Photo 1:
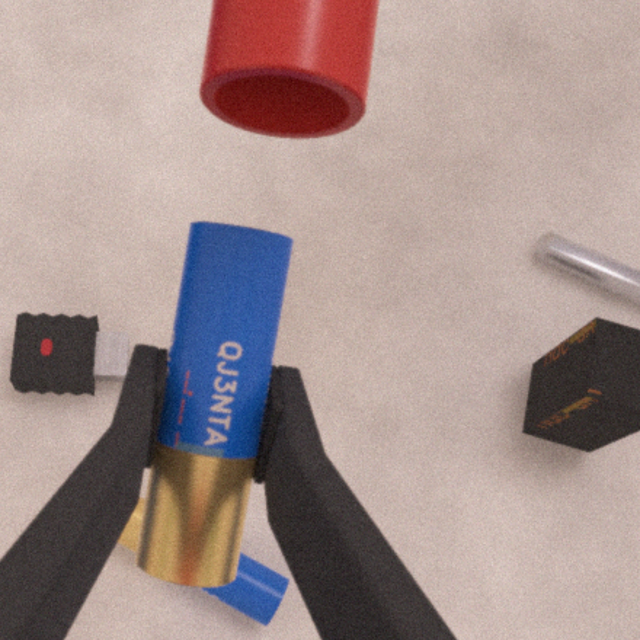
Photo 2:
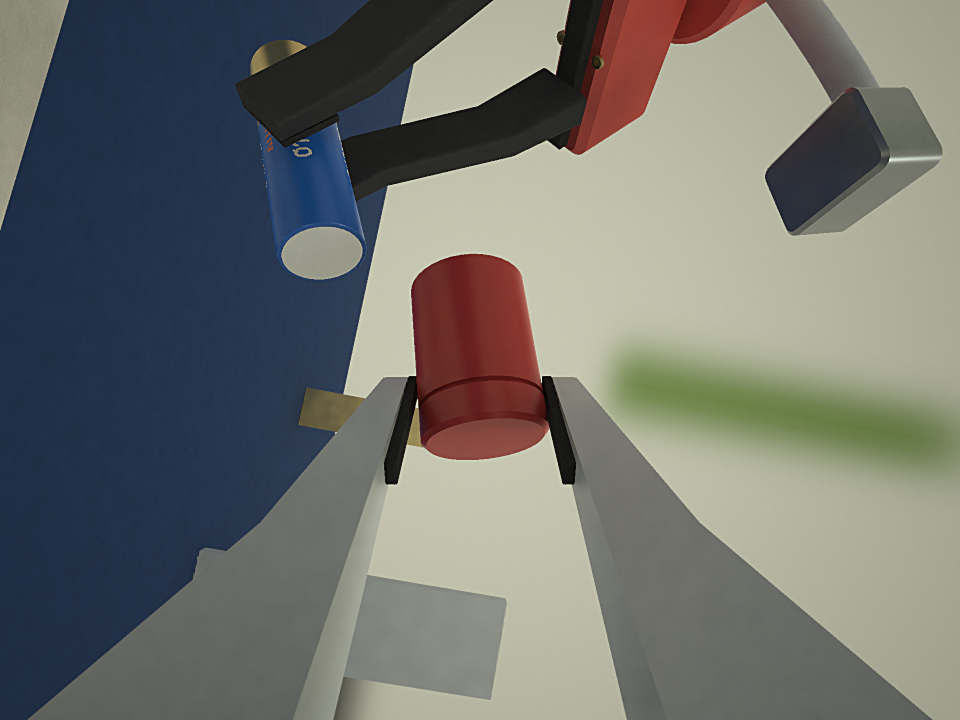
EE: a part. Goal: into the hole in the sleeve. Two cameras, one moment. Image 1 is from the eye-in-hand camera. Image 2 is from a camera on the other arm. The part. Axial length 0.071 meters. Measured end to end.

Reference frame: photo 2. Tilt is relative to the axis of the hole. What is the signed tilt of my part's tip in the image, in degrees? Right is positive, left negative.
10°
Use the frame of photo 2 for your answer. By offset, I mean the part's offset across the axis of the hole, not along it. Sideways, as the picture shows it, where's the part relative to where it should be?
Too far left
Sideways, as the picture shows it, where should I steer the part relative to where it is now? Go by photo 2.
Further right
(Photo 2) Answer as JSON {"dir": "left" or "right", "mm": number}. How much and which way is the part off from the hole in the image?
{"dir": "left", "mm": 33.7}
